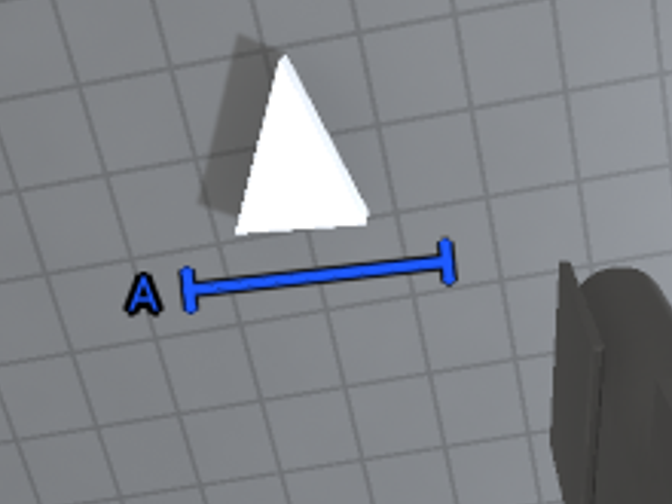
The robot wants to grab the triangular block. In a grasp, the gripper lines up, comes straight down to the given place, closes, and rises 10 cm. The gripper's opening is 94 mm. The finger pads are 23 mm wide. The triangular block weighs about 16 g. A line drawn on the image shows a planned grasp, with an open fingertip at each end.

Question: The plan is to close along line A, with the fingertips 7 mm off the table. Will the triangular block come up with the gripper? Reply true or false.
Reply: false
